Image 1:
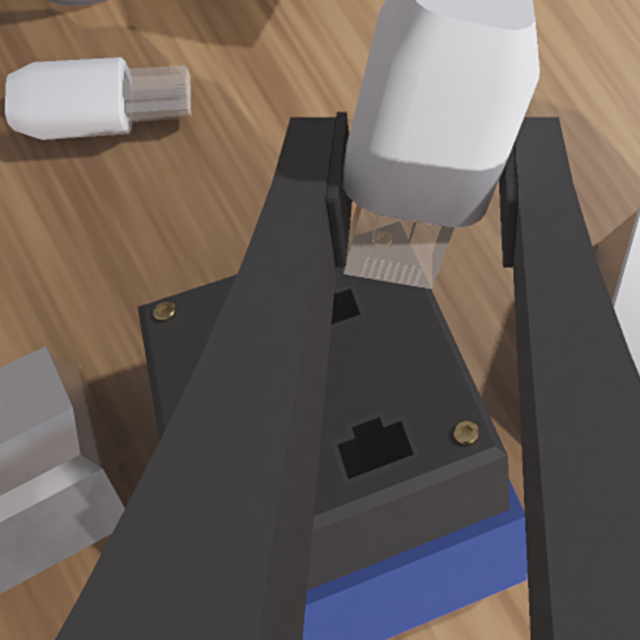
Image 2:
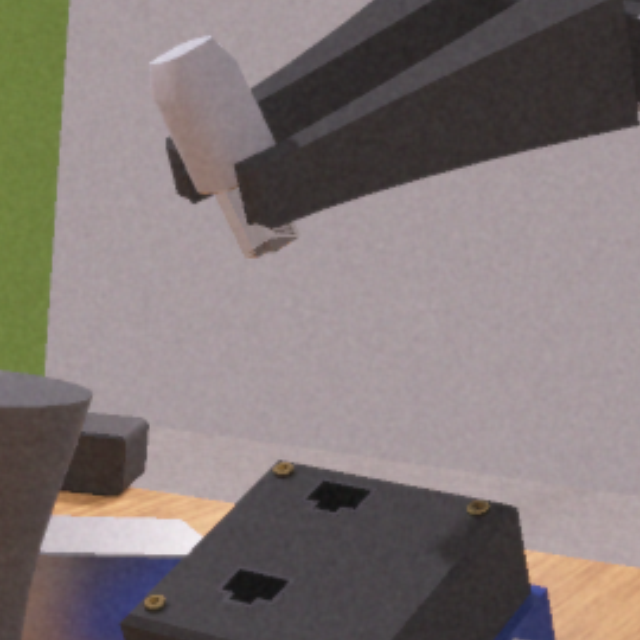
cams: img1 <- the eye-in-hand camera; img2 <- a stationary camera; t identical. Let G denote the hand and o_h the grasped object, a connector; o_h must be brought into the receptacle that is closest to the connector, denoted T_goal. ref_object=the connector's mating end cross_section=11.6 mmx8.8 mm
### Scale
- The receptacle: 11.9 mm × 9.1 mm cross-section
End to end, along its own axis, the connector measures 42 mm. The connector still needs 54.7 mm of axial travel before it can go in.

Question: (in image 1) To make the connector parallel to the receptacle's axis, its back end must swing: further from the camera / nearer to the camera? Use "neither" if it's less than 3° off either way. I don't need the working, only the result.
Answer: neither
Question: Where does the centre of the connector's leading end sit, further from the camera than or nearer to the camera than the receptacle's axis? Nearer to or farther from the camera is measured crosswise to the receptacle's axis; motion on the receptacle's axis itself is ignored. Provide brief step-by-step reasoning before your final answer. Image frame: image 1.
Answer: Image 1: leading end at (389, 263), receptacle at (375, 449)
Image 2: leading end at (273, 245), receptacle at (338, 494)
Let g be the gap along the axis, d the offset away from image 1's camera, and s the offset to the right in image 1
s ≈ 7.6 mm
In image 1 it looks 22.0 mm out along the axis: 0.48 g + 0.88 d - 0.04 s = 22.0
In image 2 it looks 50.3 mm out along the axis: 0.83 g - 0.39 d + 0.4 s = 50.3
Solving: g = 54.8 mm, d = -4.5 mm
=> nearer
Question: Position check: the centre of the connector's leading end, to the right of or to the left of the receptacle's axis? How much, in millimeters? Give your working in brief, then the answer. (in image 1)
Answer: Leading end at (389, 263), receptacle at (375, 449)
Gap along the axis ≈ 54.7 mm
Pushed straight in, it lands at (422, 462)
Its miss has a component of 43.9 px to the right
Scale that way ≈ 5.8 px/mm
Offset = 43.9 / 5.8 = 7.6 mm
=> 7.6 mm right
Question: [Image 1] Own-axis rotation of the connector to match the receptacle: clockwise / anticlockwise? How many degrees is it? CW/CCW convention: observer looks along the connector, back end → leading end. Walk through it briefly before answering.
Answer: Across its leading end, its midline runs from (345, 256) to (431, 271)
Matched to the receptacle, that would run from (347, 268) to (429, 259)
So it's rolled about 21° clockwise
=> 21° anticlockwise
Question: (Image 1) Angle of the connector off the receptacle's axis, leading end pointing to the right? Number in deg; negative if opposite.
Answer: -18
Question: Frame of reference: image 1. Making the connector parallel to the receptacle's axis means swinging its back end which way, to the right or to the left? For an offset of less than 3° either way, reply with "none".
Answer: left
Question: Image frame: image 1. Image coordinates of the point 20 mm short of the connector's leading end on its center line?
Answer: (424, 151)
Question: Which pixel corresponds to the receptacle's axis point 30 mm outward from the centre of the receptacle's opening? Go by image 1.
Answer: (352, 353)
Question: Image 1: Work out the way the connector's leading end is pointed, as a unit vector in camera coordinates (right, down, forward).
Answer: [-0.24, 0.75, 0.62]
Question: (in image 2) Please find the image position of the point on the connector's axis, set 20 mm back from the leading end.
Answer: (229, 153)
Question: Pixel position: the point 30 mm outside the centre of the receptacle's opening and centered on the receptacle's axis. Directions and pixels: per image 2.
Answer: (311, 371)
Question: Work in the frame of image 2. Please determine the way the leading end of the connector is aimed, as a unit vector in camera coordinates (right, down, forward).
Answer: [0.44, 0.85, 0.27]
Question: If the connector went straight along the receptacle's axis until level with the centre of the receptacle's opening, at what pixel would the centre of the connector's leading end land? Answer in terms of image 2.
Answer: (324, 474)
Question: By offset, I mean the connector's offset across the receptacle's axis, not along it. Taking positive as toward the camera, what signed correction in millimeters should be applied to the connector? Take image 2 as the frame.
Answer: +8.5 mm
